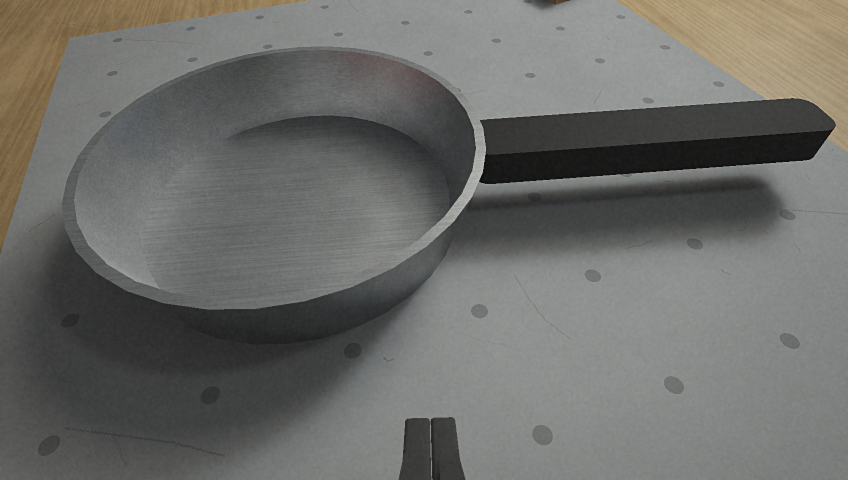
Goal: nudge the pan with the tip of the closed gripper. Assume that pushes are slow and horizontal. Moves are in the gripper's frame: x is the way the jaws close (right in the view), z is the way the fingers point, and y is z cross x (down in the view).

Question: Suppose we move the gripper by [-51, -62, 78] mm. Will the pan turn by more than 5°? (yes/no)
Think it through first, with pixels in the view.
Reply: The push goes from [430, 443] to [281, 164].
In the view, it goes mostly up.
The center of mass is at [327, 185]. Projected to the push's height, it's at [320, 151].
The push's line passes left of the center of mass.
Pushing up, left of the center of mass, turns it clockwise.
Answer: yes

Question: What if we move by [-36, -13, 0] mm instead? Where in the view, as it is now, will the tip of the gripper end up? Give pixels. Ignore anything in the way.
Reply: [266, 393]

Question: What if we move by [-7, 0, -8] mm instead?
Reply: [396, 467]

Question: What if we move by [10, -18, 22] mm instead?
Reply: [467, 331]
